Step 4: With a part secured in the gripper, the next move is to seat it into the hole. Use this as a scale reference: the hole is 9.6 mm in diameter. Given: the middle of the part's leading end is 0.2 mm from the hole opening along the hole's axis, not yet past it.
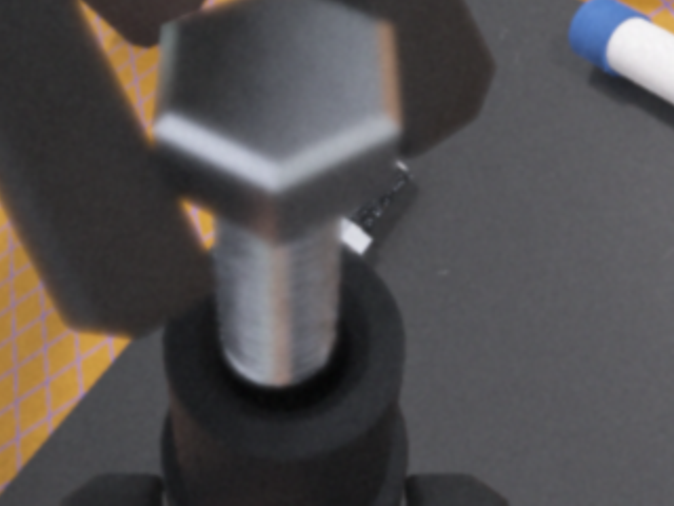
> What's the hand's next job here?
It's lined up and straight, so push it straight in.
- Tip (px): (278, 334)
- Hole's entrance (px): (284, 338)
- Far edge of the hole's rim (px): (283, 277)
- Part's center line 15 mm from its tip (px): (277, 212)
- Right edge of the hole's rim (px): (353, 338)
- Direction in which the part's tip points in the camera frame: [0.00, 0.70, 0.71]
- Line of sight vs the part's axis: 28°
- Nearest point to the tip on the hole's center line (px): (284, 337)
